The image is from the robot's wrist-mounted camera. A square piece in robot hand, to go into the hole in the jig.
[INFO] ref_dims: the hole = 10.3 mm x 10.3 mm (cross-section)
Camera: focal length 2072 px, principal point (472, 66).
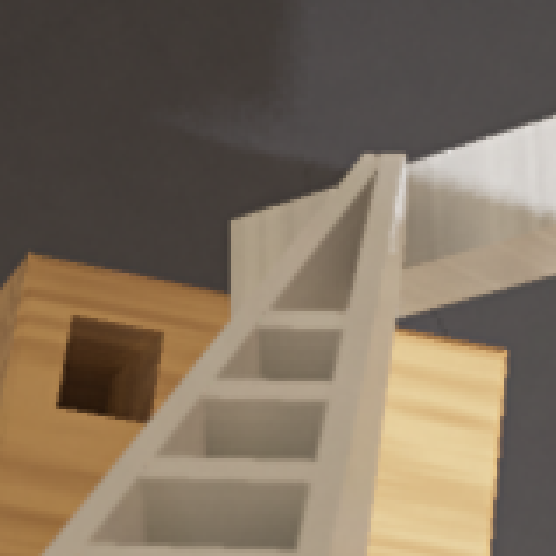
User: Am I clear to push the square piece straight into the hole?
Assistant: Not yet. Tilt the square piece's tail end 34° to the left and 5° toward the bottom of the picture, pivoting on its tip. Turn it 4° clockwise, as seen from its tail end. Shift the square piece 4 mm to the left. Then push it straight in.

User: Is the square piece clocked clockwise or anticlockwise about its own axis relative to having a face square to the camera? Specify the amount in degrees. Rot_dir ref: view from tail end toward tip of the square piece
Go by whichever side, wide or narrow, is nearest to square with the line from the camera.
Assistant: 26° clockwise
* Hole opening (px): (111, 369)
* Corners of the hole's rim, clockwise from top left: (72, 313), (164, 331), (150, 424), (55, 408)
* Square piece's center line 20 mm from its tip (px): (442, 230)
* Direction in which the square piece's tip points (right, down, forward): [-0.83, 0.28, 0.48]
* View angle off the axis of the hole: 18°
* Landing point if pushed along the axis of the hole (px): (151, 375)
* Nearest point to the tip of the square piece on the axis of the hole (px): (214, 276)
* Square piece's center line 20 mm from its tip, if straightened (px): (332, 225)
